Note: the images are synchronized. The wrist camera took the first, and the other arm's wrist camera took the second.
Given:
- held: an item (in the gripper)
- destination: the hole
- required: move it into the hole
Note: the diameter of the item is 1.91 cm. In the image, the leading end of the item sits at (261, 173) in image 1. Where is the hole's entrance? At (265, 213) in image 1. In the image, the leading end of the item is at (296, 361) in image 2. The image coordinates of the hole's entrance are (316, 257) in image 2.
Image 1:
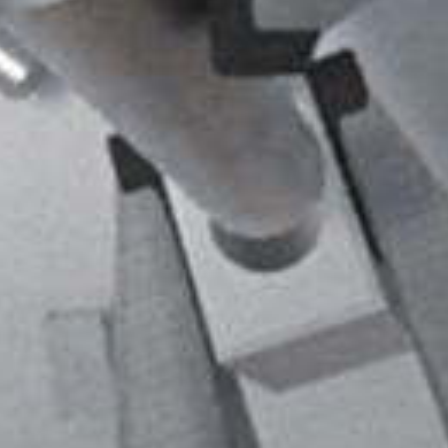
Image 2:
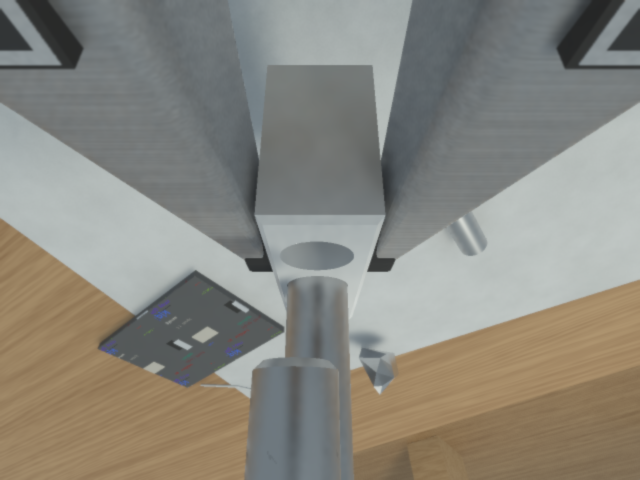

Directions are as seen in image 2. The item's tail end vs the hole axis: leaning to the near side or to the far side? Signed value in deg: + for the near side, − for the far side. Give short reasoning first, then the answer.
If it were straight, the item would be seen about 83° from end-on
It's seen about 83° from end-on
Its tail end leans 83 - 83 = 0°
Final answer: 0

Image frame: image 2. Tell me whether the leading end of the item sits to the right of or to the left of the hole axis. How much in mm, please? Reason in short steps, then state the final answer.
Tip at (296, 361), hole at (316, 257)
Gap along the axis ≈ 26.3 mm
Pushed straight in, it lands at (298, 254)
Its miss has a component of 18.1 px left
Scale that way ≈ 3.89 px/mm
Offset = 18.1 / 3.89 = 4.7 mm
Final answer: Left, 4.7 mm

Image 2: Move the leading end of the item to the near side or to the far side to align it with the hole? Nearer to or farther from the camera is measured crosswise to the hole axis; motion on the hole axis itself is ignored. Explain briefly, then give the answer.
Image 2: tip at (296, 361), hole at (316, 257)
Image 1: tip at (261, 173), hole at (265, 213)
Let g be the gap along the axis, d the offset away from image 2's camera, and s the offset to the right in image 2
s ≈ -4.7 mm
In image 2 it looks 23.5 mm out along the axis: 0.92 g + 0.38 d + 0.01 s = 23.5
In image 1 it looks 4.4 mm out along the axis: 0.3 g + 0.86 d + 0.41 s = 4.4
Solving: g = 26.4 mm, d = -1.8 mm
Final answer: Far side
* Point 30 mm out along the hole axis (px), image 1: (221, 165)
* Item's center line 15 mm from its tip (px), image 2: (294, 437)
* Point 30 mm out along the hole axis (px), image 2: (316, 380)
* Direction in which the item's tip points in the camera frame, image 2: [0.00, -0.90, 0.43]
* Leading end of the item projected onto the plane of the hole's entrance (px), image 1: (296, 215)
